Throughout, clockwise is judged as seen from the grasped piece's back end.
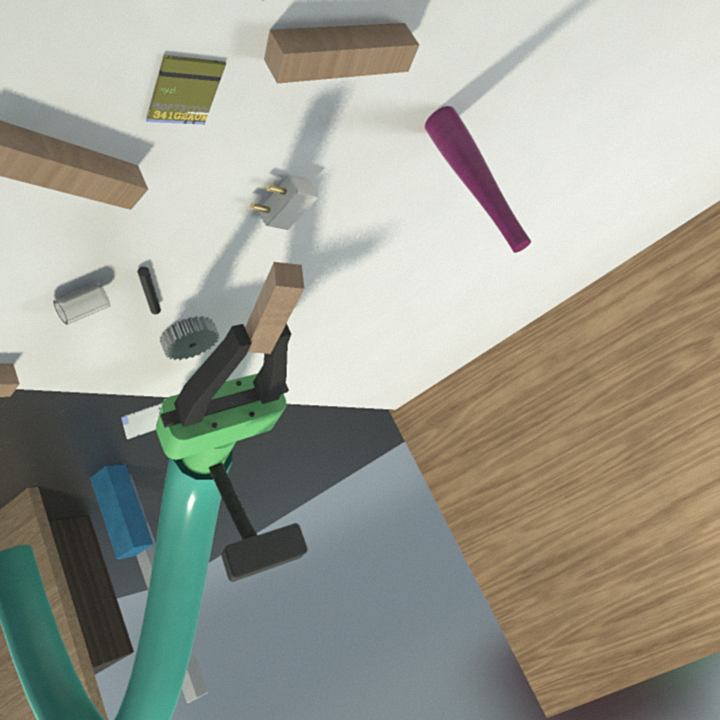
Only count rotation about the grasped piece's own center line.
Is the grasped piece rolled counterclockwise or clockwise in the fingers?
counterclockwise

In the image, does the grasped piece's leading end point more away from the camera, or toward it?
toward
